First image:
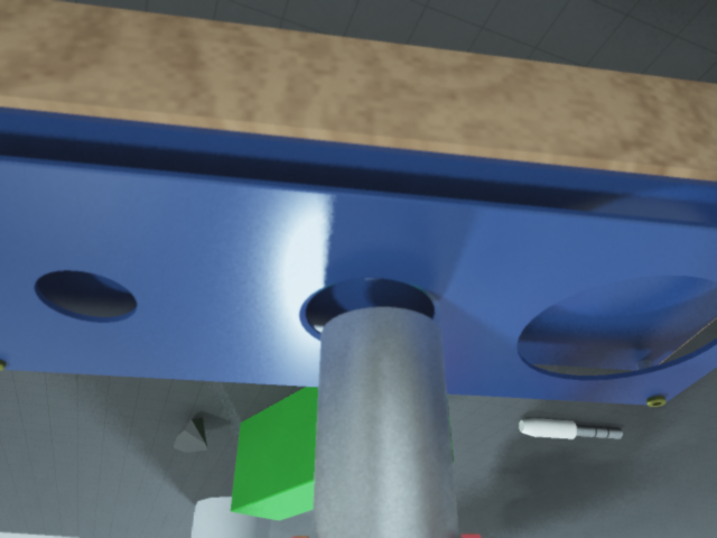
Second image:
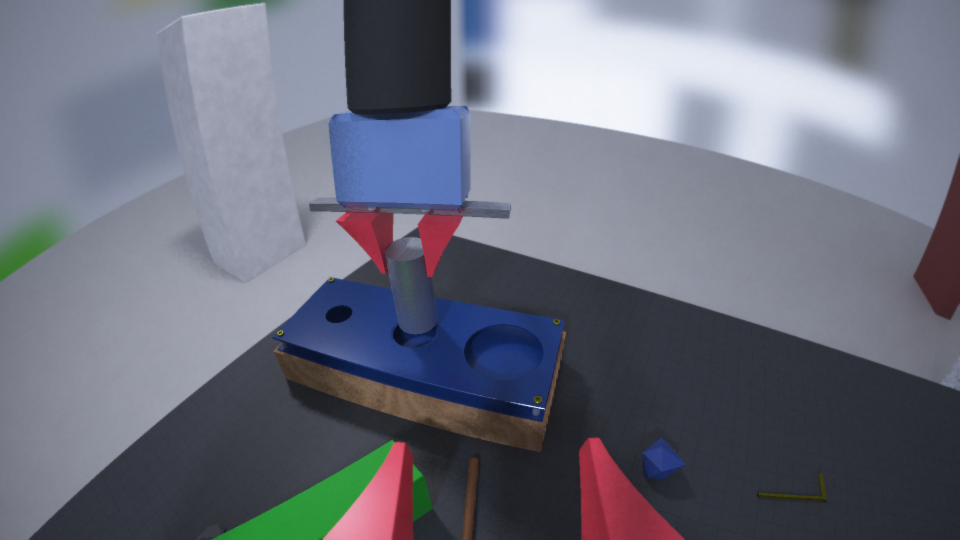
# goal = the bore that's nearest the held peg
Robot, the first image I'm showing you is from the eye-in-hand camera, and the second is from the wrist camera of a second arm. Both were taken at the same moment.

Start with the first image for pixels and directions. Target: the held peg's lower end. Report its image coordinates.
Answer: [381, 337]

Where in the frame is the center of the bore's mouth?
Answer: [370, 317]

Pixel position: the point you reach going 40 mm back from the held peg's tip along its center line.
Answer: [384, 516]

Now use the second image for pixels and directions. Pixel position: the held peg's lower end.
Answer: [417, 320]

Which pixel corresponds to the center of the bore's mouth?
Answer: [414, 331]

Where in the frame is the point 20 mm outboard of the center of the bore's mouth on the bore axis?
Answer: [411, 310]

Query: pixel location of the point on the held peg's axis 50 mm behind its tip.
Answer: [408, 264]

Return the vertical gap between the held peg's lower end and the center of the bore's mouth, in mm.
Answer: 8 mm

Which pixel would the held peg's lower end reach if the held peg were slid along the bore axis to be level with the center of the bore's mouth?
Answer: [418, 328]

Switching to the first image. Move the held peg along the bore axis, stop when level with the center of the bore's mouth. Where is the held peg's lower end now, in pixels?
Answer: [380, 309]

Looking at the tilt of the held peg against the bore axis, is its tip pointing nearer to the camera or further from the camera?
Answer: nearer

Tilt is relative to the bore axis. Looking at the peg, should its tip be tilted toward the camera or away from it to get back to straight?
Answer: away

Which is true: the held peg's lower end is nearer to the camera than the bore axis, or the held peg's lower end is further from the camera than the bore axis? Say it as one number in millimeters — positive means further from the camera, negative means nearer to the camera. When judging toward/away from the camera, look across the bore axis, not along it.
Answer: -4

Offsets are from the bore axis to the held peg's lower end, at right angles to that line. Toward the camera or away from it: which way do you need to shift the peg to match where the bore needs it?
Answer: Away

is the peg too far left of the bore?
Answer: no

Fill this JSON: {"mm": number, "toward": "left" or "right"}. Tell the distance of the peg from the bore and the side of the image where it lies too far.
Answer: {"mm": 3, "toward": "right"}
